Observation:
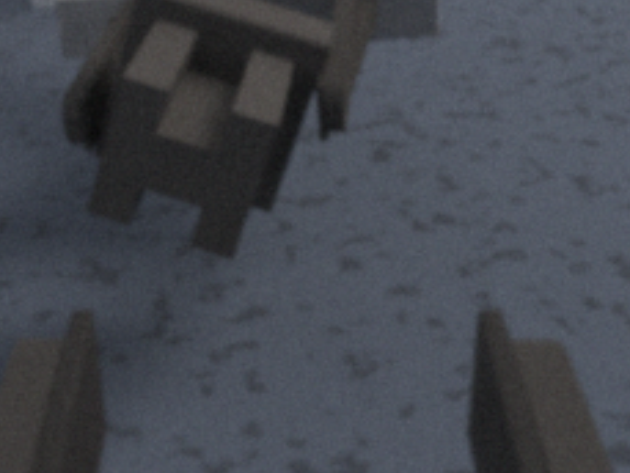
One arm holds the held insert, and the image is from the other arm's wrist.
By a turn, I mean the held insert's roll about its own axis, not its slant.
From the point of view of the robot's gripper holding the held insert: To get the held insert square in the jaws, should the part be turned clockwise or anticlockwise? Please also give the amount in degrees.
clockwise, 22 degrees
